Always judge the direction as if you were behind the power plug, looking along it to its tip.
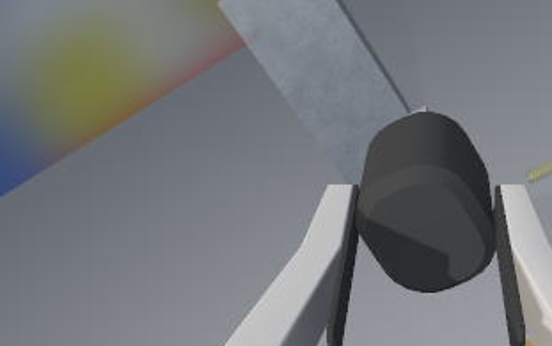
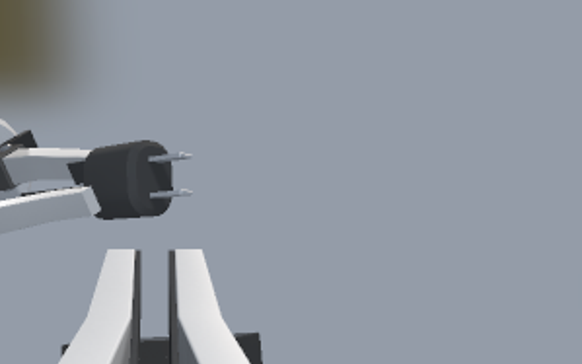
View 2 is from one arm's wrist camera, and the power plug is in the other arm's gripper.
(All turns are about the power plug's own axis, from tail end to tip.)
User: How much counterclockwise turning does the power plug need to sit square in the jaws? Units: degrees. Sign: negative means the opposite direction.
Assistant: -29
